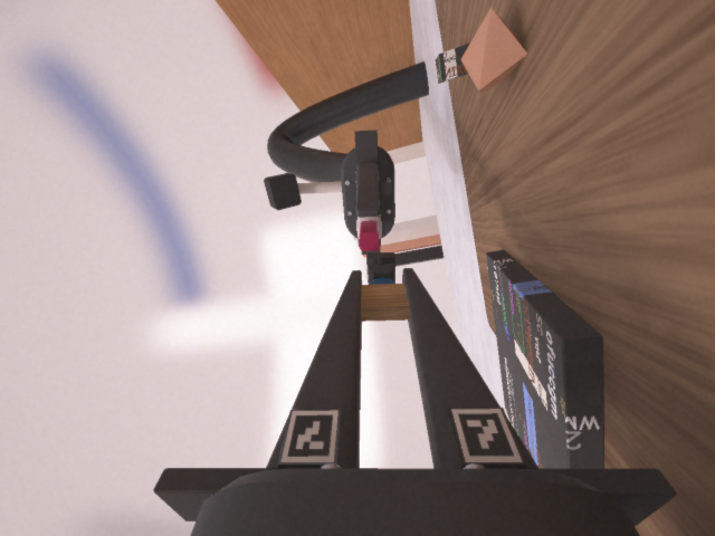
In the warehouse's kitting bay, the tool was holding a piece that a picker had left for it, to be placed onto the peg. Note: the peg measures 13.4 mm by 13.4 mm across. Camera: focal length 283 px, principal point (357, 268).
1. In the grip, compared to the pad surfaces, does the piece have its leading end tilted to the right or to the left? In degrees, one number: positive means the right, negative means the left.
0
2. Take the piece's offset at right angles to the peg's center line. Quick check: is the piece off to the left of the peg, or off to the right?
It's off to the right.
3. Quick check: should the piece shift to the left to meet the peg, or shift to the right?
It should shift to the left.
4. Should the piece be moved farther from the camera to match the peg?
No
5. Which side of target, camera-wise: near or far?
Far.
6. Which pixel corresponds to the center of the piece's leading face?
(380, 265)
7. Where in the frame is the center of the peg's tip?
(369, 241)
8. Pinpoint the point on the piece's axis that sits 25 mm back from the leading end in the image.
(382, 282)
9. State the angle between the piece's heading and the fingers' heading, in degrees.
7
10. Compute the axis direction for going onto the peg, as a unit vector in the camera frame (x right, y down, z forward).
[0.03, -0.44, 0.90]
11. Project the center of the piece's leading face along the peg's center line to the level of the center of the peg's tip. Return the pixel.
(380, 263)
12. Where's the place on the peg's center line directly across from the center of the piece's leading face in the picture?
(369, 243)
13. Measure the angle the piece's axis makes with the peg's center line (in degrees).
0
